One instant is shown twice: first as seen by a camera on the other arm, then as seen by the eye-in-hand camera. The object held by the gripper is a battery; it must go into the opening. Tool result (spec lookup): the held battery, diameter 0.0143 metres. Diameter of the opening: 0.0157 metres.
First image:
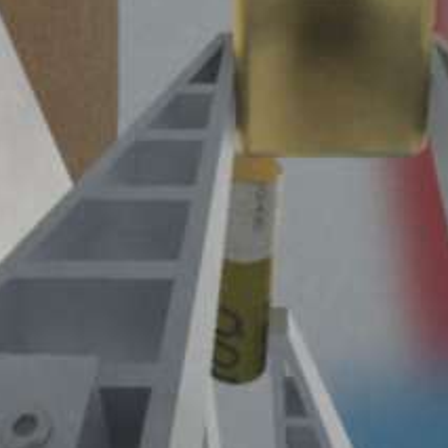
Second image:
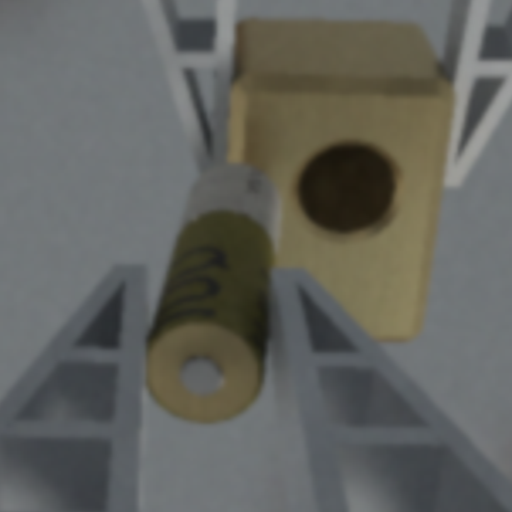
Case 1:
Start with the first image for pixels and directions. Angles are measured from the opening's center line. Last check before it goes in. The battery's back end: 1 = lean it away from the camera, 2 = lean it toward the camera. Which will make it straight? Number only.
1
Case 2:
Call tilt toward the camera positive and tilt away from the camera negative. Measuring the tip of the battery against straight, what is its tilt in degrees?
-2°
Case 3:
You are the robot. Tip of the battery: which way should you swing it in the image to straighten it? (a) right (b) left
b
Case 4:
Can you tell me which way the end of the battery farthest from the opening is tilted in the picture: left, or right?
Left
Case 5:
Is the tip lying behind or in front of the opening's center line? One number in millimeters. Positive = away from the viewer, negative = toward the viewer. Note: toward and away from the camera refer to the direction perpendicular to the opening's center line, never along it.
-1.4
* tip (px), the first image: (248, 166)
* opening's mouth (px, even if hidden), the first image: (336, 119)
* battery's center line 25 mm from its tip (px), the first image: (241, 269)
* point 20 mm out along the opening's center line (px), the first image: (334, 204)
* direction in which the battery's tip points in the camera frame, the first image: [0.07, -0.95, -0.31]
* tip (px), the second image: (234, 206)
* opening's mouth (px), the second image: (347, 192)
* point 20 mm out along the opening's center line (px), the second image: (359, 249)
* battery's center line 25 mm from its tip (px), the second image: (220, 277)
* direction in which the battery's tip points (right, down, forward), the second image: [0.15, -0.45, 0.88]
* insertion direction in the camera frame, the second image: [0.06, -0.48, 0.87]
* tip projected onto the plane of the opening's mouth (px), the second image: (233, 180)
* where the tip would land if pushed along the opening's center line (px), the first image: (247, 122)
